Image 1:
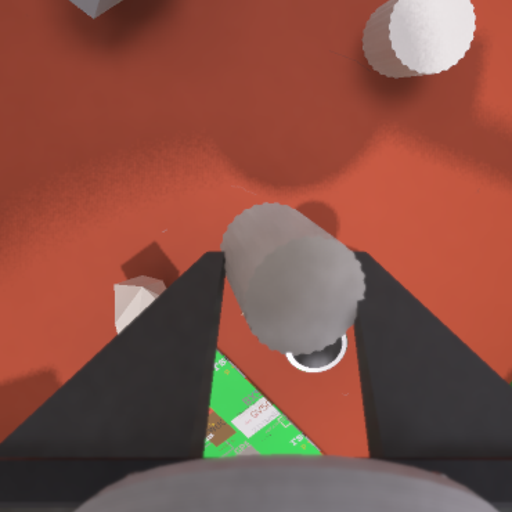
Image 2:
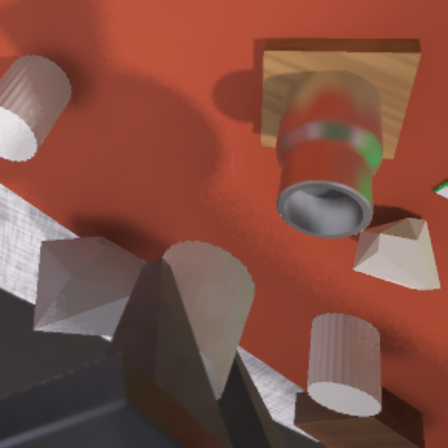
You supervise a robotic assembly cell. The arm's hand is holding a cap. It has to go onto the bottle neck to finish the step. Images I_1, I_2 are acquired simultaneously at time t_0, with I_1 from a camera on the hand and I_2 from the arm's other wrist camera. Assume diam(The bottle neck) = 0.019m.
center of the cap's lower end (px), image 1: (268, 249)
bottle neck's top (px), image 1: (316, 345)
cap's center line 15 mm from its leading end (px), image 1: (285, 270)
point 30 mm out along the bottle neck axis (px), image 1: (335, 417)
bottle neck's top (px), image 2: (322, 211)
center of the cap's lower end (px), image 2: (206, 277)
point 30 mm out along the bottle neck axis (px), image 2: (313, 335)
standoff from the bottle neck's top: 7 mm
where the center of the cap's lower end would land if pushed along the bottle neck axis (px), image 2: (211, 256)
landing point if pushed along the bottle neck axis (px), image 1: (267, 241)
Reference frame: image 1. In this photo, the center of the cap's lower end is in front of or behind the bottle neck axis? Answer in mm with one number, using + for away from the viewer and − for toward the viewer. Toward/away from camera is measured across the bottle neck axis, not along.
-35
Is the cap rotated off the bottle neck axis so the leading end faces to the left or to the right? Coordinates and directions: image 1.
left
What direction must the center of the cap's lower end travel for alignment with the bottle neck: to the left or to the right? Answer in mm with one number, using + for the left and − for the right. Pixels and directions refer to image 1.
-7
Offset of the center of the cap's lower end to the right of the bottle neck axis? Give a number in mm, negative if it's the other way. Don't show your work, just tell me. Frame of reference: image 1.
-7
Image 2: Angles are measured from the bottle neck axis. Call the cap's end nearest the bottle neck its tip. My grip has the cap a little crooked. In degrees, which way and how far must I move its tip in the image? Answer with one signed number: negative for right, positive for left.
6°
